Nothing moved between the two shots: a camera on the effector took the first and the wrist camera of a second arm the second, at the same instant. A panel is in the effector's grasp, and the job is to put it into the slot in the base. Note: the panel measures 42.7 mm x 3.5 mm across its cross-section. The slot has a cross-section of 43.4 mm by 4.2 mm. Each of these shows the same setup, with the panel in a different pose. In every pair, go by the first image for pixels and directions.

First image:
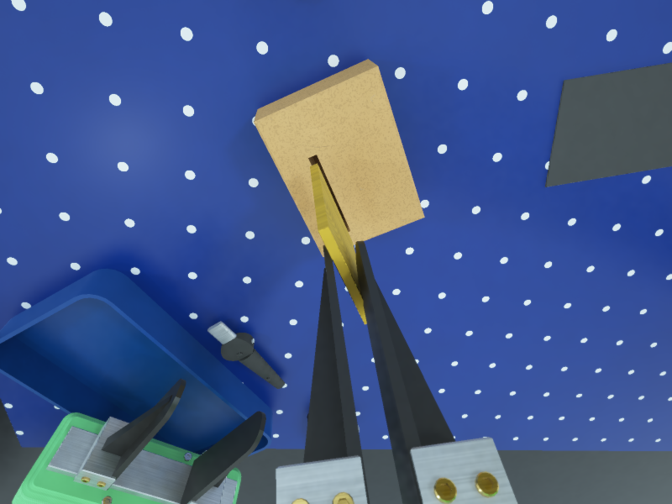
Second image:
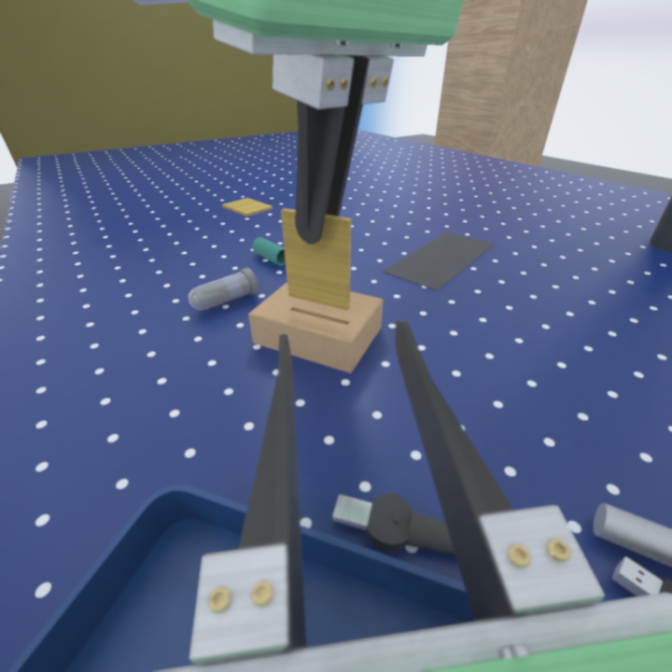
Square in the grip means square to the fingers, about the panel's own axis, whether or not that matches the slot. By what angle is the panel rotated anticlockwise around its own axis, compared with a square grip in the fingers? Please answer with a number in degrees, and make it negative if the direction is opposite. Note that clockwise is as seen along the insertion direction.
18

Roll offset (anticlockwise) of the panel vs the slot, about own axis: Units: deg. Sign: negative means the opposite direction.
0

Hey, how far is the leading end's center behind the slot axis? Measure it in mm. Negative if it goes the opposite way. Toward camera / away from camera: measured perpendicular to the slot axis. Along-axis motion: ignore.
-0.2

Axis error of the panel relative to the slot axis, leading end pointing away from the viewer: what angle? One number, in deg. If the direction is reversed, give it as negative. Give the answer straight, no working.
0

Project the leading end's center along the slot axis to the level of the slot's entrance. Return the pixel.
(330, 196)

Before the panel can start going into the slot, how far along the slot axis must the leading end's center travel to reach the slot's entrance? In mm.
10.4 mm

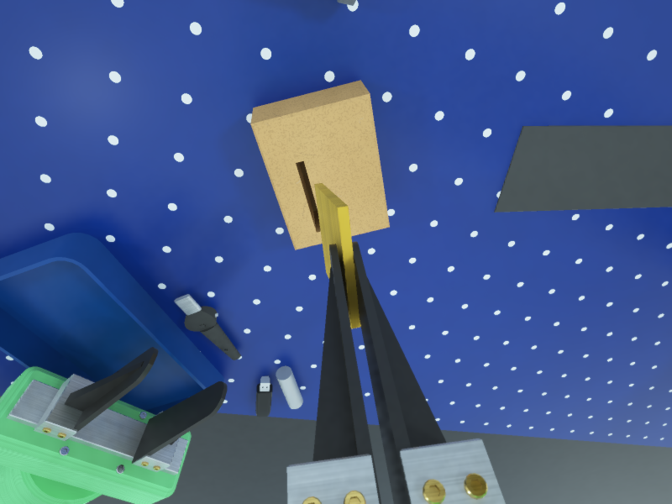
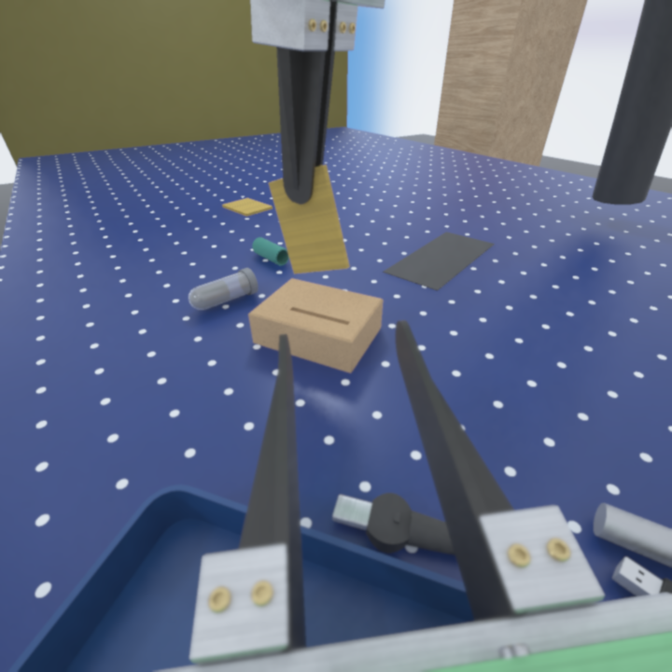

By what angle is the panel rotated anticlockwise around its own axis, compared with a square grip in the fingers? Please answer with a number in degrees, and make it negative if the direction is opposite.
1

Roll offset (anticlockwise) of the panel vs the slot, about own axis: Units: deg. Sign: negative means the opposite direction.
-8

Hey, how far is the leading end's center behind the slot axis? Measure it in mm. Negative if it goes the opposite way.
-0.7

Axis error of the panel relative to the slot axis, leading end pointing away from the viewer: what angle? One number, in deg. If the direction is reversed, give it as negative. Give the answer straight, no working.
19

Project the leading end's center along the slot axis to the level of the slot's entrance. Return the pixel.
(318, 196)

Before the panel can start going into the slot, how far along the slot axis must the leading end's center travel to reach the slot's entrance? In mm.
30.8 mm

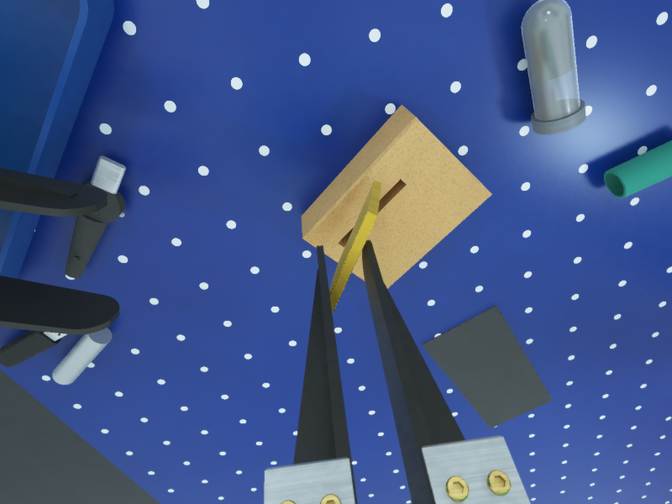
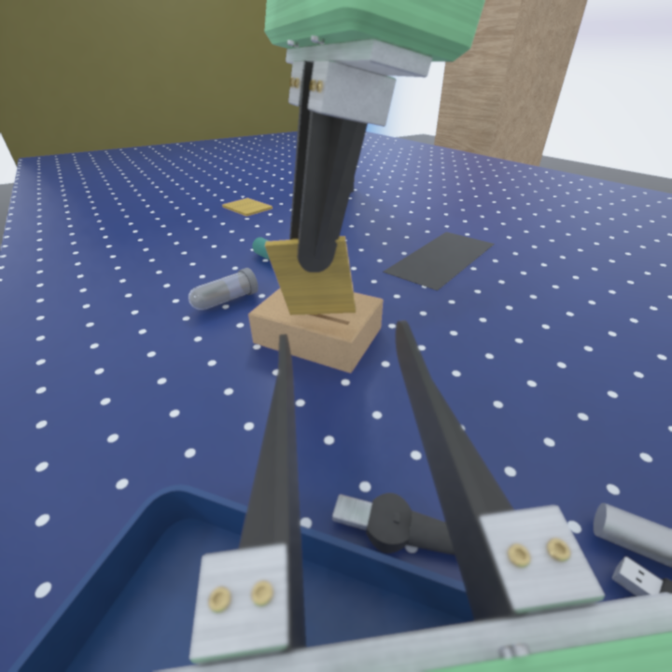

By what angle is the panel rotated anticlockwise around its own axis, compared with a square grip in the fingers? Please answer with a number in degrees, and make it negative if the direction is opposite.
-27

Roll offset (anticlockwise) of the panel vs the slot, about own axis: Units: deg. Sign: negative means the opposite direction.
20

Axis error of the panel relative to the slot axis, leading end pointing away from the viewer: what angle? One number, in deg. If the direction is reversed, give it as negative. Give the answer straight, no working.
16

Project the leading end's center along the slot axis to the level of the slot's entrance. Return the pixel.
(357, 217)

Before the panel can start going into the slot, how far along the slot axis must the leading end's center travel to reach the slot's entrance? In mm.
6.6 mm

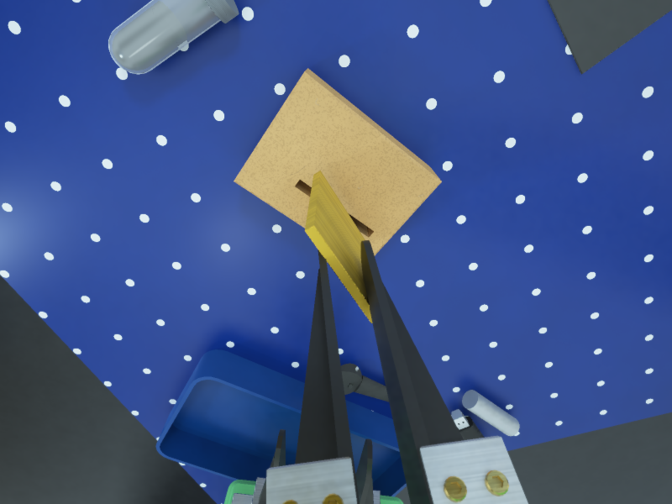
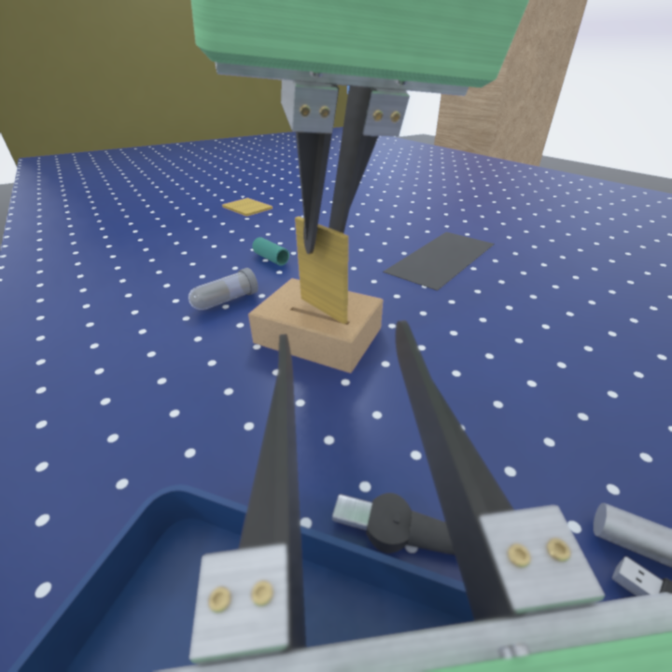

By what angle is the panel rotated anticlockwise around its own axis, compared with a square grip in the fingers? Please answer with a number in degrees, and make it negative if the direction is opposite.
27

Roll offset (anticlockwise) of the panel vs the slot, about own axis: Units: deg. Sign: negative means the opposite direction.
-22

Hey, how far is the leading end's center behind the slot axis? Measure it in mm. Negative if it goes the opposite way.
-0.6

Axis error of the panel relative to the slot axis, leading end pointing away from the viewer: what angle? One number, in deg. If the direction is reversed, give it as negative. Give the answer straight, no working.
-1

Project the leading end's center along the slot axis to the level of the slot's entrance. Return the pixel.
(342, 208)

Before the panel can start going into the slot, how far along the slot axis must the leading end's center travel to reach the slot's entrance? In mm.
3.5 mm
